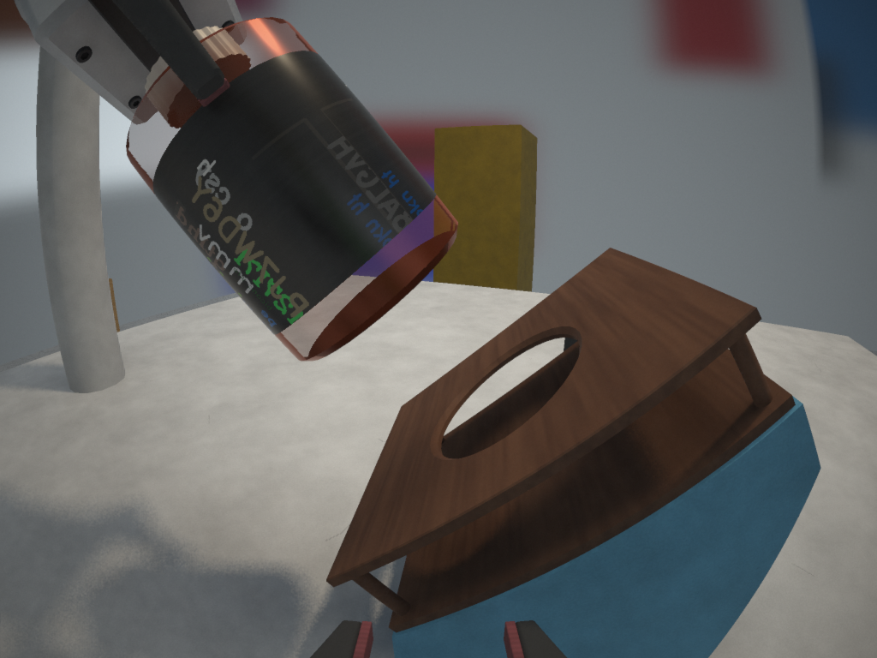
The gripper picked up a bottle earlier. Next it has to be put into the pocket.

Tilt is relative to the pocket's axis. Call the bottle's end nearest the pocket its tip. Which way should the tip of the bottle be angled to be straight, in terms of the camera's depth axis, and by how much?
Toward the camera, 10°
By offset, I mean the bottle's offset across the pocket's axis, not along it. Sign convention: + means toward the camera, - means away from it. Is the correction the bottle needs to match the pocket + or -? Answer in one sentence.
The correction is -.
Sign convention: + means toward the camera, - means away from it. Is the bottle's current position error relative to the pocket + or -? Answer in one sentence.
The error is +.
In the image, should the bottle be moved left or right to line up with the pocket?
Right
